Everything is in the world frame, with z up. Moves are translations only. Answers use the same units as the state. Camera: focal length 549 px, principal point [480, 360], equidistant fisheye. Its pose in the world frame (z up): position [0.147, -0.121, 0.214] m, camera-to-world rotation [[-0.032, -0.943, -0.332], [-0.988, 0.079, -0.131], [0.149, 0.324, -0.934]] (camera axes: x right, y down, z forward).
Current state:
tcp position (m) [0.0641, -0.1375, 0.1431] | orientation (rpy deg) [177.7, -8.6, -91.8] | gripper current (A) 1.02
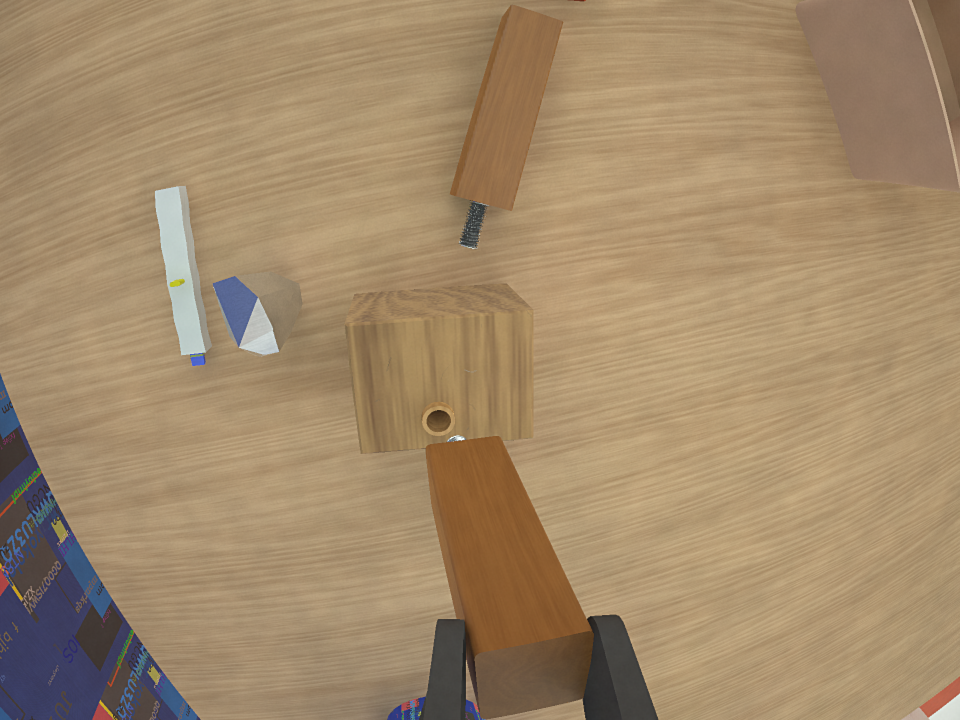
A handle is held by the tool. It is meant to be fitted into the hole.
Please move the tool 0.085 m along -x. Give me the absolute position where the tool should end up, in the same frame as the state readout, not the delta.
[-0.0209, -0.1375, 0.1431]
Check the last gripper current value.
1.02 A
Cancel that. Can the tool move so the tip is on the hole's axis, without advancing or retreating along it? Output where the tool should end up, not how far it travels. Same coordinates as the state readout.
[0.0661, -0.1330, 0.1431]
